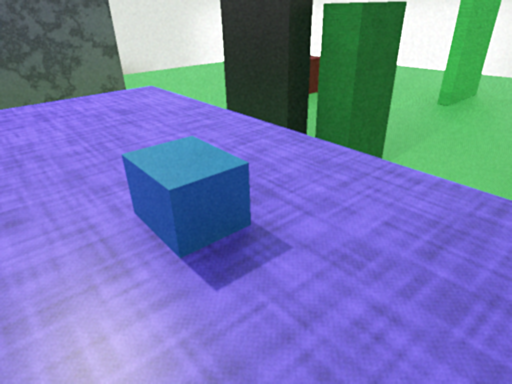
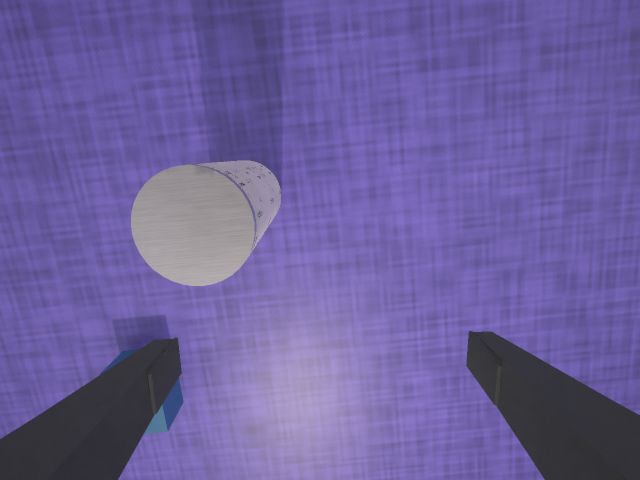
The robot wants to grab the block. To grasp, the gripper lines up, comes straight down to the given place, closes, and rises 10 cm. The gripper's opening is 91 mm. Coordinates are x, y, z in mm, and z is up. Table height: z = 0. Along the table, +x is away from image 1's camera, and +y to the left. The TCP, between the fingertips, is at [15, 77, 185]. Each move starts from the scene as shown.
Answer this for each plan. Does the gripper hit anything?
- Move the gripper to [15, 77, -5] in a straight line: Yes
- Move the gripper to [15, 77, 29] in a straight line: Yes
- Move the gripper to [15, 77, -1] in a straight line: Yes
